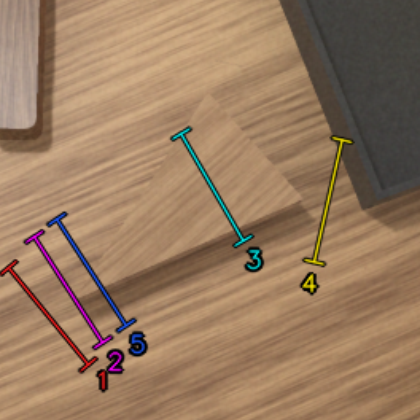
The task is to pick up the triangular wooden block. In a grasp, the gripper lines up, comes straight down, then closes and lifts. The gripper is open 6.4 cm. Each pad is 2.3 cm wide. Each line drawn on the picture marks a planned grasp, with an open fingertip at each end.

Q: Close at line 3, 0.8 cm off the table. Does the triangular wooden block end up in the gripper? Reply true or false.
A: false
